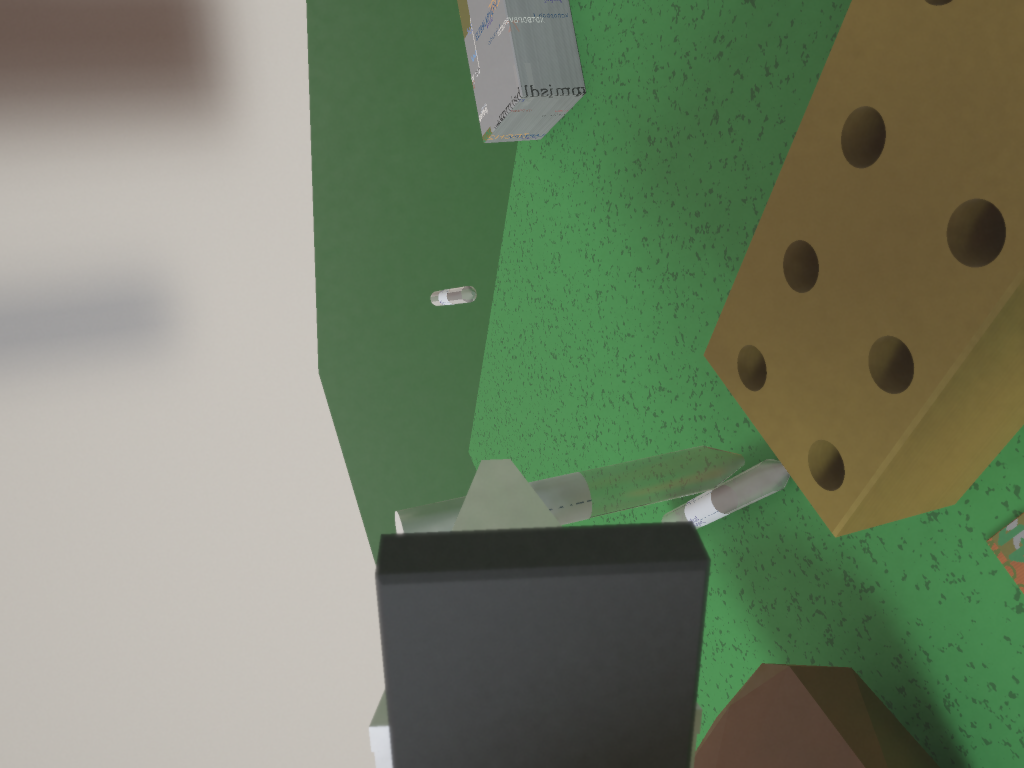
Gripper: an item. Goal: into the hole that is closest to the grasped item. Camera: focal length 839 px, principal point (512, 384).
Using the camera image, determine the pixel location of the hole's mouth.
(825, 465)
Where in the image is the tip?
(741, 459)
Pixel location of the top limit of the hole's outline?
(818, 440)
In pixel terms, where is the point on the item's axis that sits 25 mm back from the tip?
(642, 482)
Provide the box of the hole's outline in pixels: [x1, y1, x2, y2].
[808, 439, 844, 490]
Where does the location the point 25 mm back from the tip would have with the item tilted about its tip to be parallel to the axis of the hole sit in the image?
(644, 481)
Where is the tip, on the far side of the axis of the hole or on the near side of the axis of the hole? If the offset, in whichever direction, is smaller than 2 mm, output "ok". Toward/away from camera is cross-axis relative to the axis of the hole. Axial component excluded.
far side
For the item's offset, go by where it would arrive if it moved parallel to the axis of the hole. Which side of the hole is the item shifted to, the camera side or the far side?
The far side, 8 mm.
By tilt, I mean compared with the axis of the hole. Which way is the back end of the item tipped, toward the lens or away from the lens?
Away from the lens
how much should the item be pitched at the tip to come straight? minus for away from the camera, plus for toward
-3°
